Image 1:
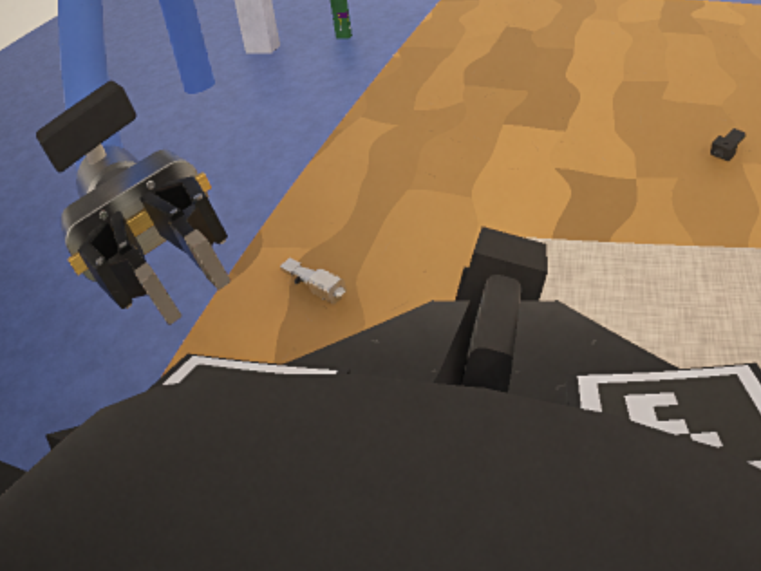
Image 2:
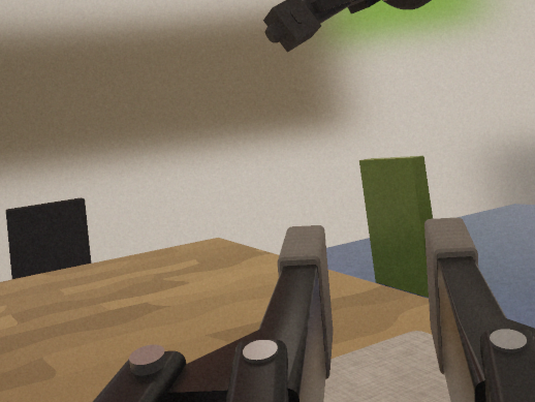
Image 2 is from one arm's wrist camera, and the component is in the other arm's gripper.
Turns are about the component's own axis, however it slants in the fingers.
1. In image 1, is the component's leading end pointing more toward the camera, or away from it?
Away

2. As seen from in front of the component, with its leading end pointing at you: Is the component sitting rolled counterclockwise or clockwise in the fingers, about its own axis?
Counterclockwise
